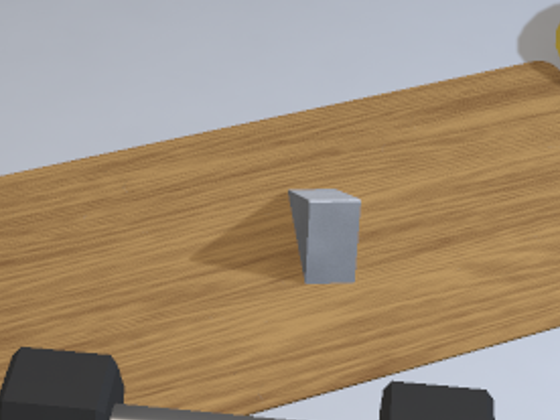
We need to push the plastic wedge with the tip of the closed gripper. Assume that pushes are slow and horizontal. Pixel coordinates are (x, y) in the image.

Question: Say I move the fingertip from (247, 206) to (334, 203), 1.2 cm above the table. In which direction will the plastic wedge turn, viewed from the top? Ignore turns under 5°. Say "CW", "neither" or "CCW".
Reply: CW
